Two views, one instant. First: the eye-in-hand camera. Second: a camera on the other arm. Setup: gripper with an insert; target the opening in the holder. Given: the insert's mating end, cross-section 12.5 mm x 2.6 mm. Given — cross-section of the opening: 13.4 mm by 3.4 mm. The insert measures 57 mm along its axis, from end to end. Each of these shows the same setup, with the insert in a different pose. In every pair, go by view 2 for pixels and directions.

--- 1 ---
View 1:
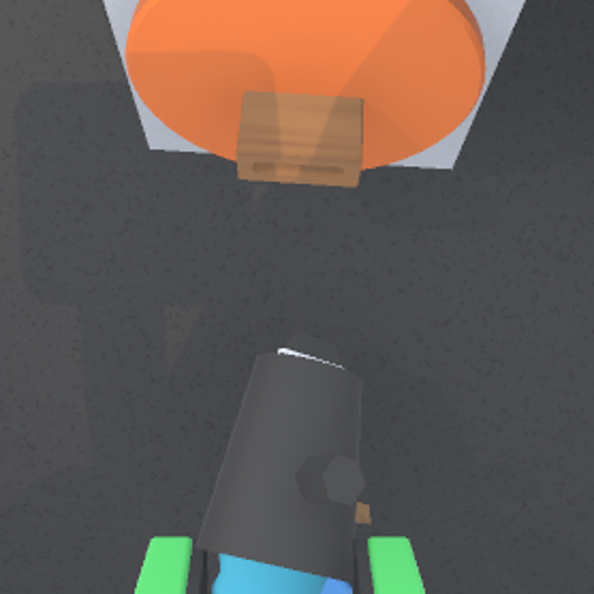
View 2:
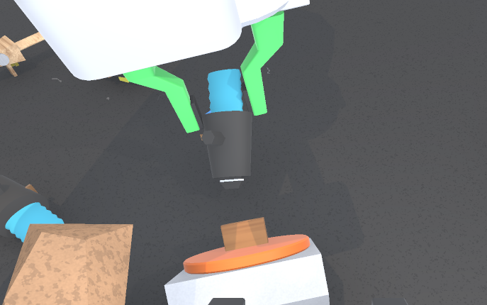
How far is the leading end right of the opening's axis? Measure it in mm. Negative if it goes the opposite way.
-1.6
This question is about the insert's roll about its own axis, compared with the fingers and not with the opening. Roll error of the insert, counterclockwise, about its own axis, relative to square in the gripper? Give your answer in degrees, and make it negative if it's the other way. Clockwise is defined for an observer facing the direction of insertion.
-26
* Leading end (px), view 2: [232, 188]

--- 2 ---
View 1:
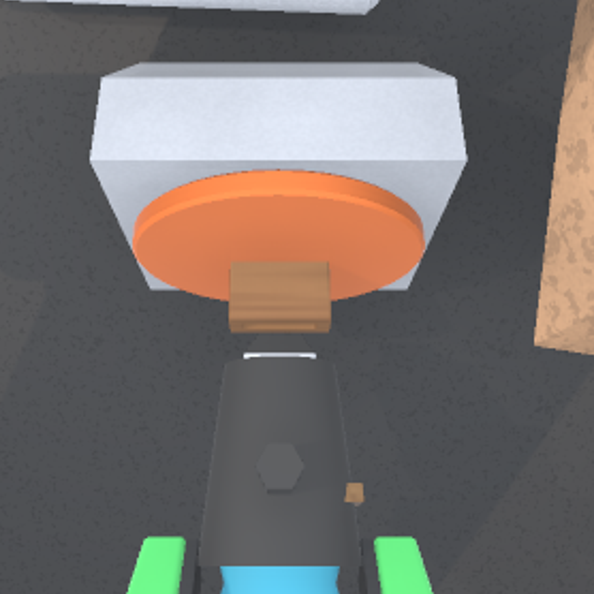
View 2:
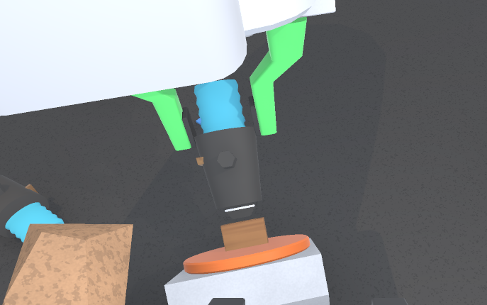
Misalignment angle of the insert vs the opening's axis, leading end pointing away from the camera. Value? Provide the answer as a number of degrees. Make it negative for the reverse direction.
0
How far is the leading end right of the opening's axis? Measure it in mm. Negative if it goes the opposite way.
0.0
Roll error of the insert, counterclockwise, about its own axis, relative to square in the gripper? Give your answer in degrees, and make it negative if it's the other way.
0
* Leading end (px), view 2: [241, 217]

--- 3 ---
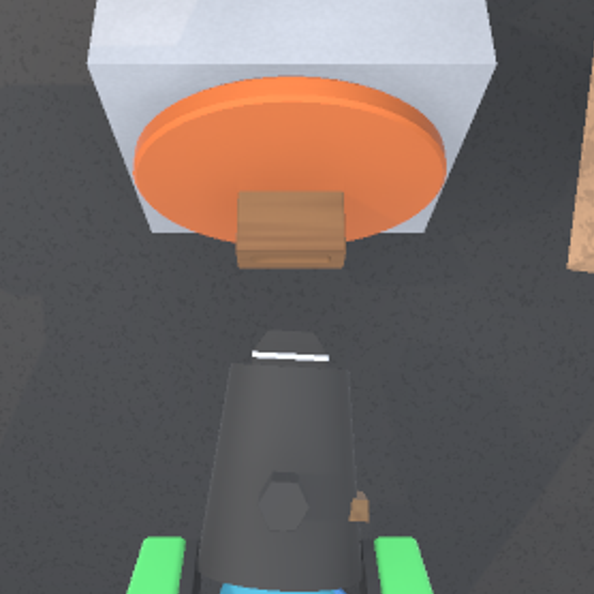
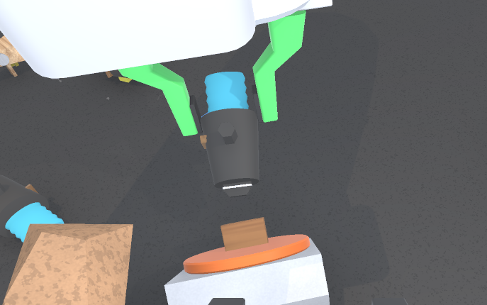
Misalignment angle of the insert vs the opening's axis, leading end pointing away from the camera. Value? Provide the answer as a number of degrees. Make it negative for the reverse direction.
-14
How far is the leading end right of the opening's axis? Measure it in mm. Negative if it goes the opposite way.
0.4
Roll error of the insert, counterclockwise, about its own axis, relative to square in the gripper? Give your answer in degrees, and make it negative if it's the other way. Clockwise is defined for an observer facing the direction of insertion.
0
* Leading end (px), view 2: [238, 196]

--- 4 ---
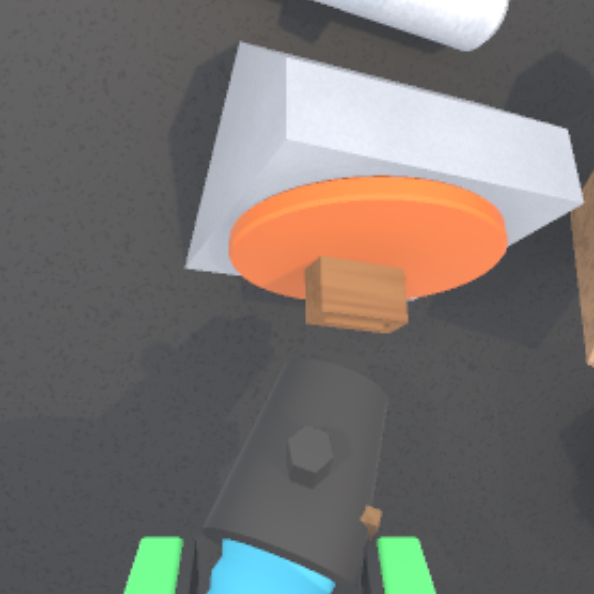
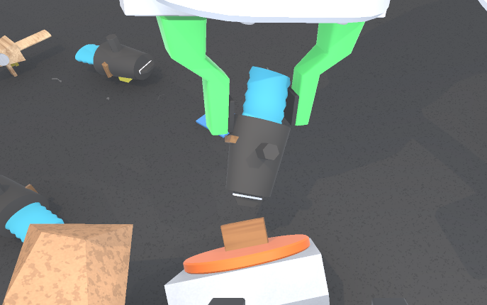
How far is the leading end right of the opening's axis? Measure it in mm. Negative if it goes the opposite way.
2.6
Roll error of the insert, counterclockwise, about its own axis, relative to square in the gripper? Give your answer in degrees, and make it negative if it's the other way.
-2
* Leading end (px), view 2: [245, 205]

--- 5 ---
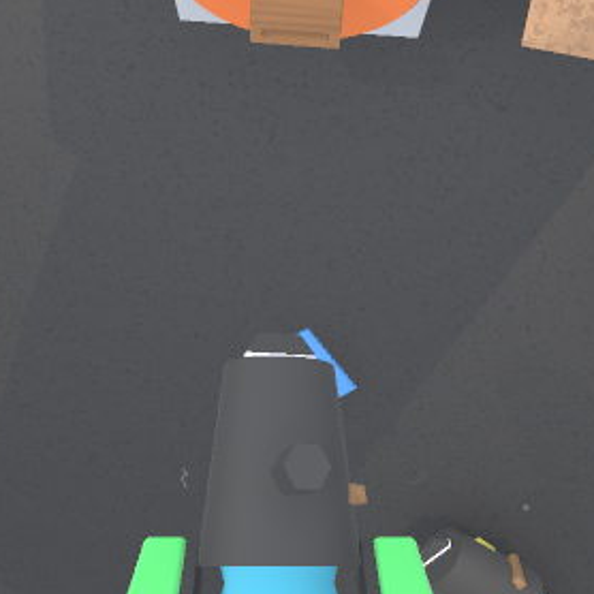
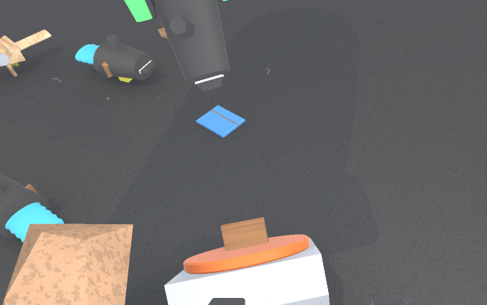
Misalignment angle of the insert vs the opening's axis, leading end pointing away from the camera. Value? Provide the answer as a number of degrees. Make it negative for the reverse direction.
9
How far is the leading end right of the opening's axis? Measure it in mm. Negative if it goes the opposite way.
-1.7
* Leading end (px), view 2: [212, 89]

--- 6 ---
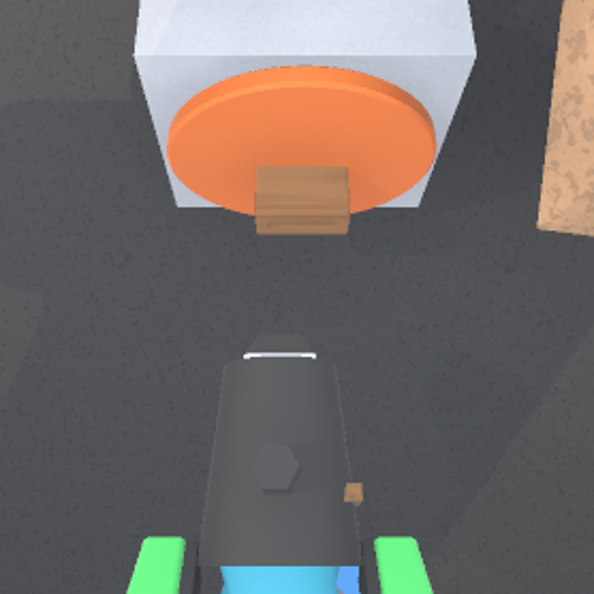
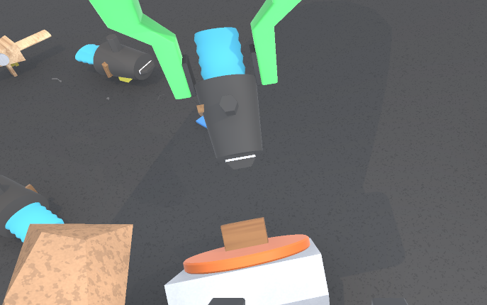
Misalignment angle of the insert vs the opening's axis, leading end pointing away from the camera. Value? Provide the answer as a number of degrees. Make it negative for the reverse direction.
0
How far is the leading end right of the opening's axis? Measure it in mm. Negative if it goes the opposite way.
4.2
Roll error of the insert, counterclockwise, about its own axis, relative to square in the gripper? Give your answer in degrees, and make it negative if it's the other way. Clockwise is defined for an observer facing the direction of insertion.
2
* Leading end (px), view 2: [242, 168]
